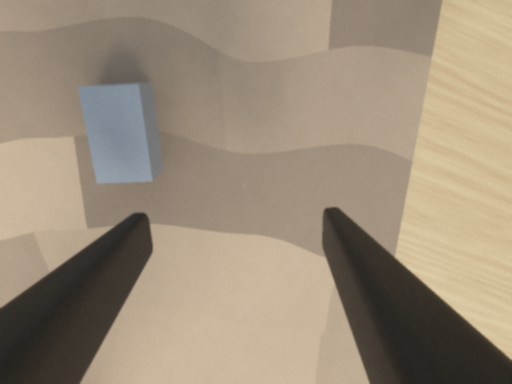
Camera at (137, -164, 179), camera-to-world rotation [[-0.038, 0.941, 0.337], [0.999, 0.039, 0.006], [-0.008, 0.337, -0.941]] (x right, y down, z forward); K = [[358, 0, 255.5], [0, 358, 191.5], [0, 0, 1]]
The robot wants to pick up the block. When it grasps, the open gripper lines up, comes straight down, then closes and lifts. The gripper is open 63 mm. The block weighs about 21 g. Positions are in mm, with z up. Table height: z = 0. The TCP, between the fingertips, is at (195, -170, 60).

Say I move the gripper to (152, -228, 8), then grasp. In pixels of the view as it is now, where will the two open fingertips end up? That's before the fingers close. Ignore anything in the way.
(51, 94) and (187, 89)

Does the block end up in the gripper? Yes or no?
Yes
